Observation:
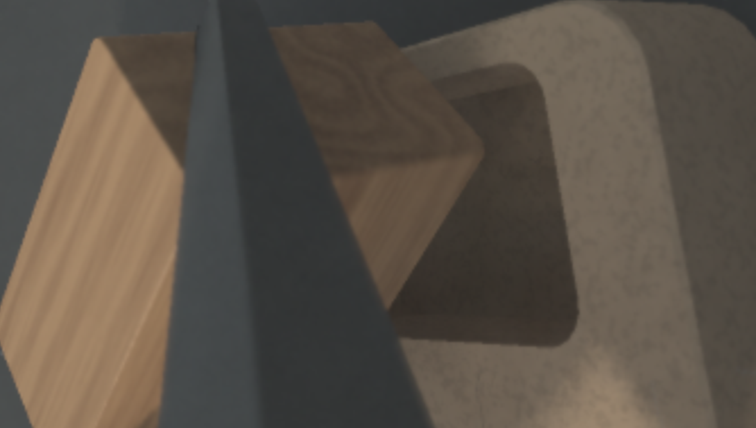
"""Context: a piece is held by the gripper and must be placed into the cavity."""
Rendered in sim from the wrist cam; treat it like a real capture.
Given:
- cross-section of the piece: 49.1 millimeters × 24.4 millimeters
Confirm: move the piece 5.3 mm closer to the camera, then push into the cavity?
Not yet. Tilt the piece's tail end 4.5° up in the image and 3.9° farther from the camera, pivoting on its leading end. Turn it 39.3° clockwise, as seen from its tail end. Then make that move, and guide it straight in.
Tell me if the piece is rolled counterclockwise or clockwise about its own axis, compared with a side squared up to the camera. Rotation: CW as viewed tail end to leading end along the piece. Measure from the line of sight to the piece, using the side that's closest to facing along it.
counterclockwise
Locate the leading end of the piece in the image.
(348, 216)
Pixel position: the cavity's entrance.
(398, 212)
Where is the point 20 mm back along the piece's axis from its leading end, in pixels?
(226, 242)
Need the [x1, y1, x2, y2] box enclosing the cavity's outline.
[272, 53, 586, 350]
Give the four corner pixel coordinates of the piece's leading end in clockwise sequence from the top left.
(370, 16), (489, 147), (328, 406), (243, 268)
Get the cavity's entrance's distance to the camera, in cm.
14.0 cm
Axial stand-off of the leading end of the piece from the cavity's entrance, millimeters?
4.2 mm
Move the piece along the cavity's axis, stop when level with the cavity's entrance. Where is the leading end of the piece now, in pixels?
(373, 214)
